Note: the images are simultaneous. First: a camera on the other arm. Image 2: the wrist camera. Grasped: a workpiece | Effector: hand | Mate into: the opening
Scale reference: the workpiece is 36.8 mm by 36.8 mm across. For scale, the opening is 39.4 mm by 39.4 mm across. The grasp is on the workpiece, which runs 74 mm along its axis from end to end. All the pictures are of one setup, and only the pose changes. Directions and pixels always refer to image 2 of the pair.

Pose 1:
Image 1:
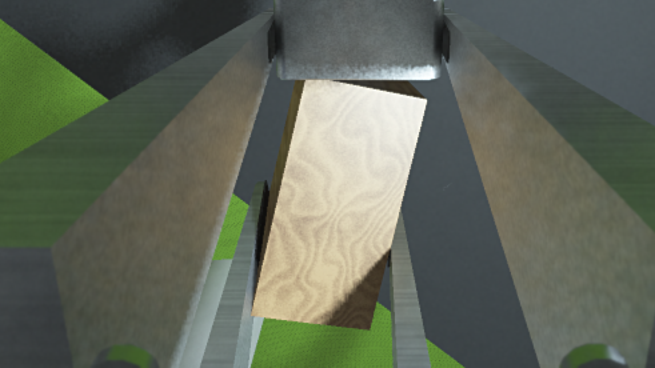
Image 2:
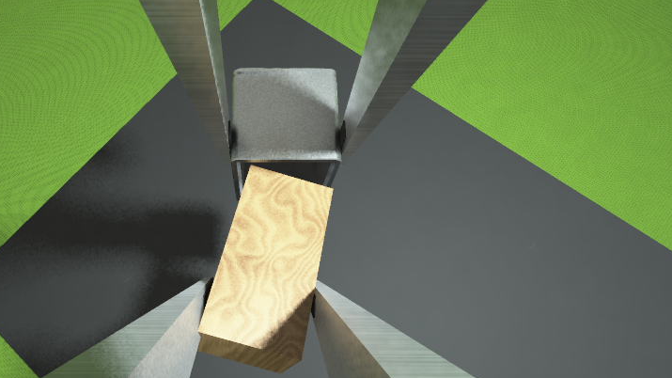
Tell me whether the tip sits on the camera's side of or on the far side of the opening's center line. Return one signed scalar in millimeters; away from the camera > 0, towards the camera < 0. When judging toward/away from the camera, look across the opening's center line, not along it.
0
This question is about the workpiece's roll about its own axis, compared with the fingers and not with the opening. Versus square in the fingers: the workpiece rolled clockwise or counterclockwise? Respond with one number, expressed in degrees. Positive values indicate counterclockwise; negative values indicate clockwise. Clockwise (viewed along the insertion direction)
-8.5
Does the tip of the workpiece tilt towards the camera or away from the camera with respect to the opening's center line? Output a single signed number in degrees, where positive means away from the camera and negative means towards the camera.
12.8
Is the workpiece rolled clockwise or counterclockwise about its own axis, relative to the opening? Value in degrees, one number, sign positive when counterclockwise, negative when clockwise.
-7.1
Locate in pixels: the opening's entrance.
(283, 183)
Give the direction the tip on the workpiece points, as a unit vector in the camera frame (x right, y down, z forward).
[0.23, -0.87, 0.44]

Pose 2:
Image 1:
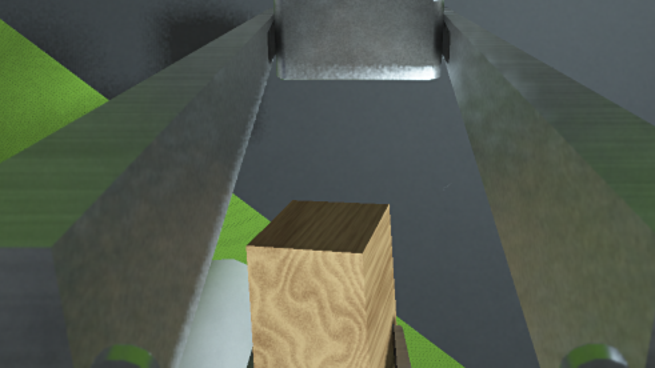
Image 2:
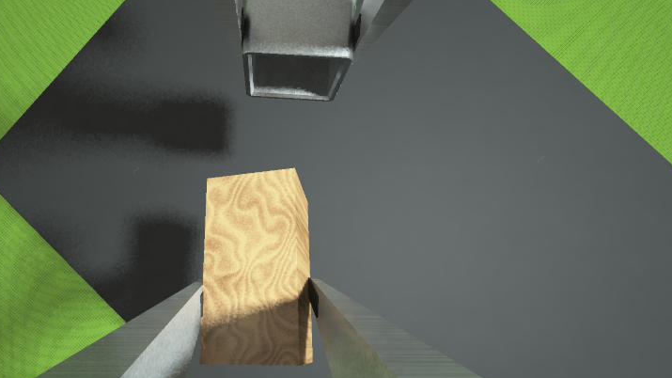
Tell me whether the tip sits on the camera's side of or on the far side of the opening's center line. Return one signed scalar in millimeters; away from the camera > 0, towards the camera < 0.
-12
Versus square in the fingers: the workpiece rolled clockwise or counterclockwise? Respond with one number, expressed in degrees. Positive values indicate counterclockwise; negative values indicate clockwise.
14.9
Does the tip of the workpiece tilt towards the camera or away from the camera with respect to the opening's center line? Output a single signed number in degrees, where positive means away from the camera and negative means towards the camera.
14.9
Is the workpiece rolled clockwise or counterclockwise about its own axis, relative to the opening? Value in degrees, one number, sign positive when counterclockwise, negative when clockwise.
14.9
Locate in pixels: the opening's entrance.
(293, 80)
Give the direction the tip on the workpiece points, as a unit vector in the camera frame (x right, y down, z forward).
[0.00, -0.97, 0.25]

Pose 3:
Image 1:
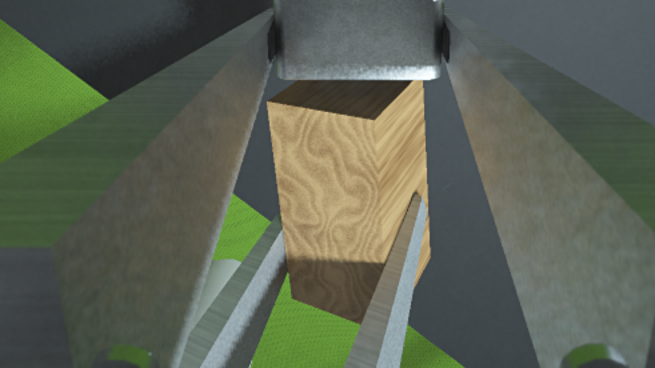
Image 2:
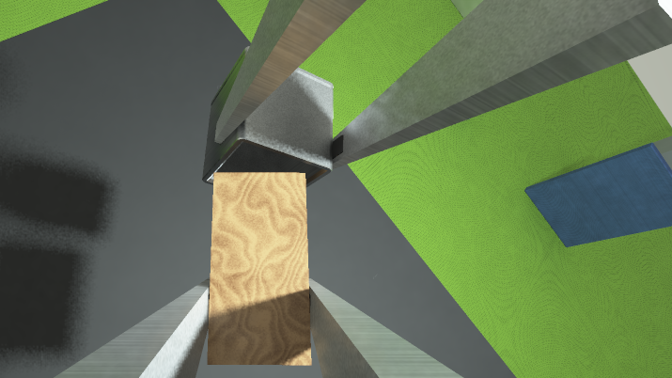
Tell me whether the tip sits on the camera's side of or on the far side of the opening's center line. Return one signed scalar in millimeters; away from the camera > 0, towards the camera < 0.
-5
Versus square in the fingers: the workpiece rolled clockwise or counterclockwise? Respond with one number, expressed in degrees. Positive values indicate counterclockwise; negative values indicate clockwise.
0.0
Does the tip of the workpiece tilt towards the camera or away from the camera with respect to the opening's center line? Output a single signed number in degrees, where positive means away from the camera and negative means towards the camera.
-1.3
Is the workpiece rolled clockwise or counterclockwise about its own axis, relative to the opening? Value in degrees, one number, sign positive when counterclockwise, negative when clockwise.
27.5
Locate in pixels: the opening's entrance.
(263, 176)
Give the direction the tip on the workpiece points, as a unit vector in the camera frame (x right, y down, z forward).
[0.00, -0.97, 0.25]
